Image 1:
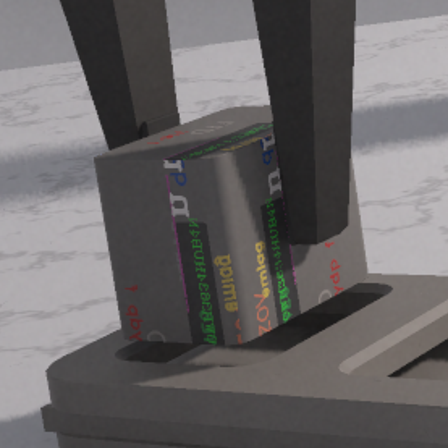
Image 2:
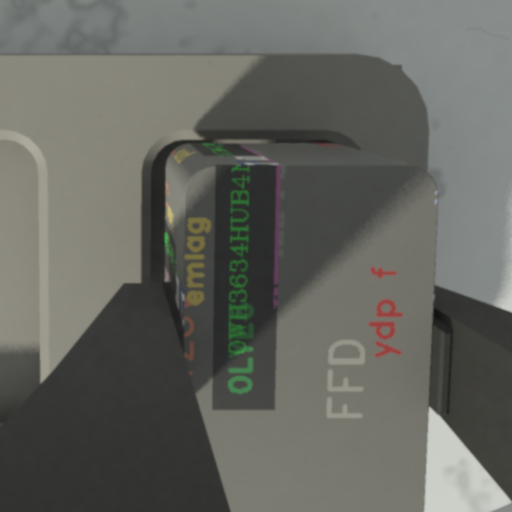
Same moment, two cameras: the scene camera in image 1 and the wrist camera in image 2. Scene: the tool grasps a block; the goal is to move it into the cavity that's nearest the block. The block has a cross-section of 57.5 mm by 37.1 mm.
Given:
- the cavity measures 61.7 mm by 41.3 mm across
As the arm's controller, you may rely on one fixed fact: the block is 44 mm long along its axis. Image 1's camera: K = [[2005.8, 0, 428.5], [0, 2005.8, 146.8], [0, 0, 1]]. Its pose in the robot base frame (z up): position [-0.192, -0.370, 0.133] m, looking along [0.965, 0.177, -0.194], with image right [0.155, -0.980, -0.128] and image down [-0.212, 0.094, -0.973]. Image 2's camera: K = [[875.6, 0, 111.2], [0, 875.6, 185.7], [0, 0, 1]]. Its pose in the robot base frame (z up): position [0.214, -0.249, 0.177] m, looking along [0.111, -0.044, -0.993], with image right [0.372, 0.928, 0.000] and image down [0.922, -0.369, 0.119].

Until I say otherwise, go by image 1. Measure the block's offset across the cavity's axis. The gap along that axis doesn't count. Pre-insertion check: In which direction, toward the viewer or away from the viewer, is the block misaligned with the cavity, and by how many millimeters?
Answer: Toward the viewer, 1 mm
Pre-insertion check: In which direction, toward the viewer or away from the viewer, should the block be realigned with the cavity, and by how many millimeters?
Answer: Away from the viewer, 1 mm
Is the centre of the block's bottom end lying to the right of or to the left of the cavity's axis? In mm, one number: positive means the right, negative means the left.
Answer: -1
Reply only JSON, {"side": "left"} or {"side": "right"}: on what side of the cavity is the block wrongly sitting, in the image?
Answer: {"side": "left"}
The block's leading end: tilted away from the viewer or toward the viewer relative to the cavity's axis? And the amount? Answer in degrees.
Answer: 0.0 degrees
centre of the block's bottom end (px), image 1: (249, 306)
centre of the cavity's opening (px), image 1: (257, 320)
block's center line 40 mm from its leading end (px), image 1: (224, 145)
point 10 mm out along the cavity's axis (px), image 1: (251, 281)
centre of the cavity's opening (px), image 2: (252, 291)
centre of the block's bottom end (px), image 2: (258, 288)
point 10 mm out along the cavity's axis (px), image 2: (260, 304)
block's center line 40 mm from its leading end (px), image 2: (301, 349)
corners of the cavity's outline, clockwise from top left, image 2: (151, 140), (359, 140), (349, 437), (149, 437)
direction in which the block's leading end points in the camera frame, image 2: [0.00, -0.12, 0.99]
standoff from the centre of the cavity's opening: 4 mm
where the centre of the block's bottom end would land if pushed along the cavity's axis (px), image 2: (254, 283)
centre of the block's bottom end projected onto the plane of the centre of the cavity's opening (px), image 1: (251, 322)
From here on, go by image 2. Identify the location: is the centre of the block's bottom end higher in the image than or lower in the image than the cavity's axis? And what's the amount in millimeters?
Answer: higher, 2 mm
